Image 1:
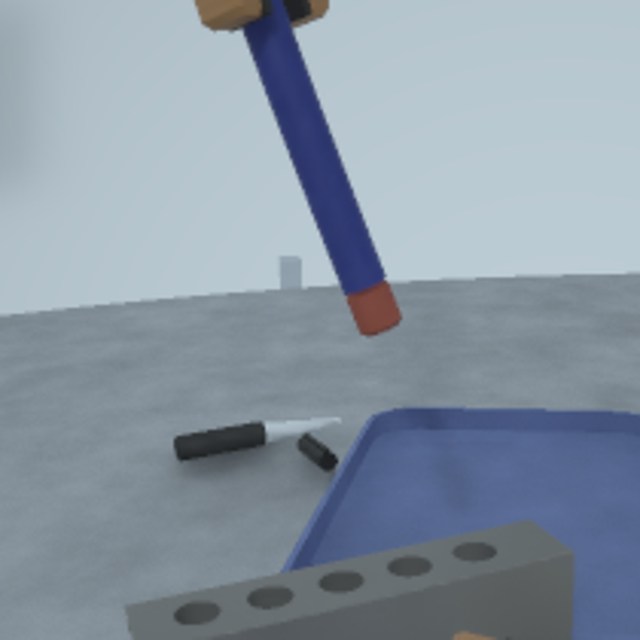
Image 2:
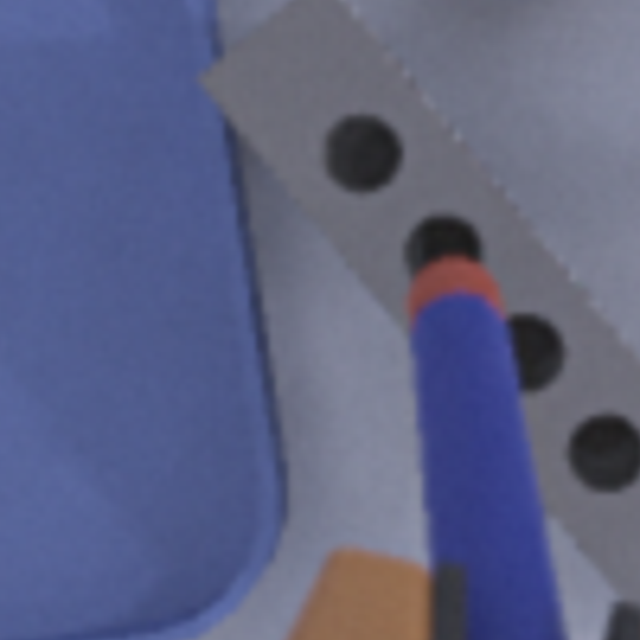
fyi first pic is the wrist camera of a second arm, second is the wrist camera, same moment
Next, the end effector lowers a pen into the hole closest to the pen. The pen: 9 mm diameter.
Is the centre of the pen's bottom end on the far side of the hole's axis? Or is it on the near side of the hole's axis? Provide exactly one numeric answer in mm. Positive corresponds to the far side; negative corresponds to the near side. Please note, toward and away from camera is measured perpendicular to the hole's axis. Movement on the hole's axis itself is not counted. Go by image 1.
-2
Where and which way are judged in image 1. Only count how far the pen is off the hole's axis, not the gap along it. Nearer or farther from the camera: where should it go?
farther
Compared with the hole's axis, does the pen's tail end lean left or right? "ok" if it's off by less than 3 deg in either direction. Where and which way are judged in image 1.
left
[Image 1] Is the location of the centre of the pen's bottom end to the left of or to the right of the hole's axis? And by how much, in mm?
4 mm left
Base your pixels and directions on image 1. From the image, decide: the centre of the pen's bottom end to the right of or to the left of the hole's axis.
left
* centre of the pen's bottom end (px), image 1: [382, 329]
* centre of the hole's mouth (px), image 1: [409, 566]
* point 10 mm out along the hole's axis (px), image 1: [407, 525]
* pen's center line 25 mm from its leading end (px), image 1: [336, 212]
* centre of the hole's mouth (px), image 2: [443, 253]
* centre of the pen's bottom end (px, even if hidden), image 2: [453, 298]
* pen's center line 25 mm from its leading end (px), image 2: [469, 410]
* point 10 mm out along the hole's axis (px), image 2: [440, 255]
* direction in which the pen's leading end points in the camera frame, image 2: [-0.08, -0.33, 0.94]
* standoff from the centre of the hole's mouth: 53 mm
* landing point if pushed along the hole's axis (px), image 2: [470, 277]
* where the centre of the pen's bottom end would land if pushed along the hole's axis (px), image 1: [392, 571]
